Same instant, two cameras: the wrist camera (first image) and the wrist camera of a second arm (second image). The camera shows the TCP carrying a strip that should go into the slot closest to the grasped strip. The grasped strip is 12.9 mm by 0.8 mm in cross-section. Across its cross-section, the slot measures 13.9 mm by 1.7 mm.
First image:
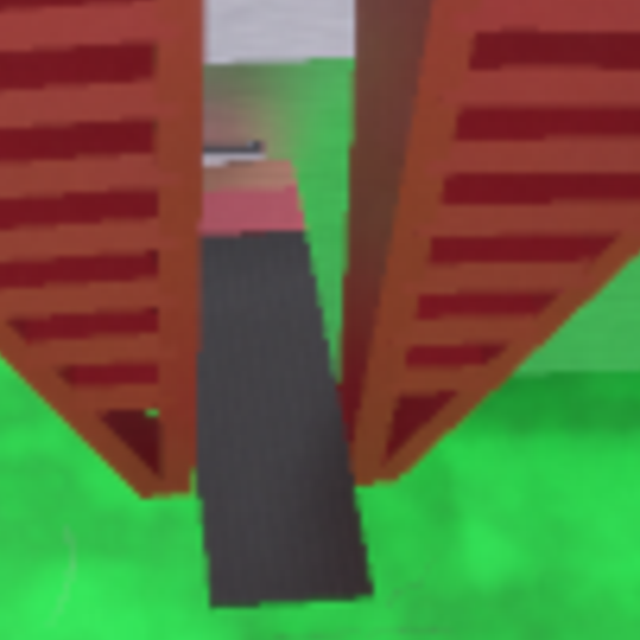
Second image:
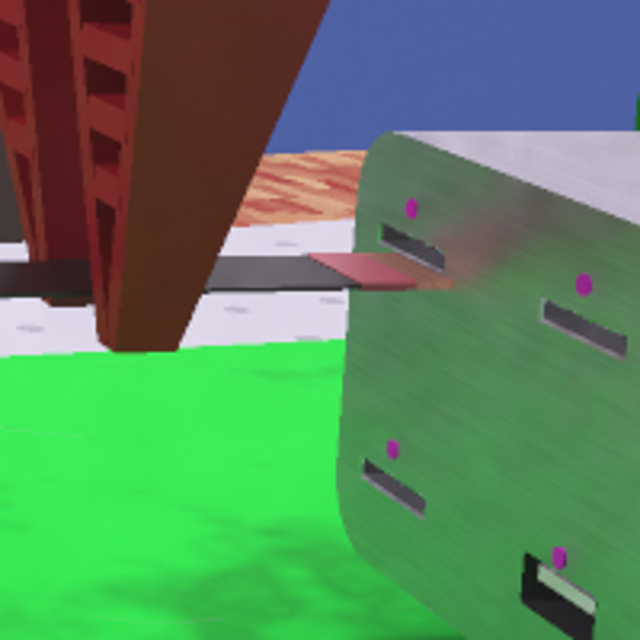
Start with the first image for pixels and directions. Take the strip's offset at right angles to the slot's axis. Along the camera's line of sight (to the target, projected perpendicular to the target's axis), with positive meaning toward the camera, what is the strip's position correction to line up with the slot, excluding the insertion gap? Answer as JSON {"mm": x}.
{"mm": 2}
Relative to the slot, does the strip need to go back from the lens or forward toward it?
Forward toward the lens, 2 mm.
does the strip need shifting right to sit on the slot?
no
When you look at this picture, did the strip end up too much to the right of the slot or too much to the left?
right
